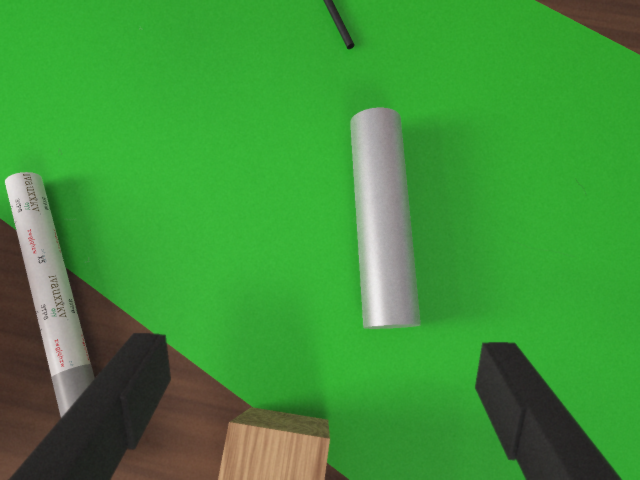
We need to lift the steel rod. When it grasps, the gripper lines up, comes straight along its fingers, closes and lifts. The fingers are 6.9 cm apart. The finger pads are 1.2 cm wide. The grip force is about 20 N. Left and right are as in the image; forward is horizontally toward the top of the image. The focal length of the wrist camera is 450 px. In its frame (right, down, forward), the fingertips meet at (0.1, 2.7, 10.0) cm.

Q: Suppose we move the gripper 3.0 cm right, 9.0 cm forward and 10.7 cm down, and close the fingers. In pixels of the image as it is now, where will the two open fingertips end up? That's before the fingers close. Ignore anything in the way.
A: (314, 173) and (451, 176)

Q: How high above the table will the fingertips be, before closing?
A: 0.9 cm

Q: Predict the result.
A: It's held firmly, and lifts cleanly.

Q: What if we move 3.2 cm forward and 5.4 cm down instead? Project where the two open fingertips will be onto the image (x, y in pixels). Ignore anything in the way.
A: (226, 266) and (419, 270)

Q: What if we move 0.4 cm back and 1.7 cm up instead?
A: (135, 378) and (511, 388)

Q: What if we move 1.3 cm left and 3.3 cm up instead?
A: (11, 356) and (460, 367)

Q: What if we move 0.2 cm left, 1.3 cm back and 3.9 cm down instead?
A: (200, 403) and (431, 409)

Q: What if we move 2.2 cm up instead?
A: (127, 356) and (520, 366)

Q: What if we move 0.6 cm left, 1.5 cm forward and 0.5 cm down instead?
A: (156, 293) and (440, 300)

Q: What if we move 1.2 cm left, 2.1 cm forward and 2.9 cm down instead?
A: (167, 284) and (398, 290)
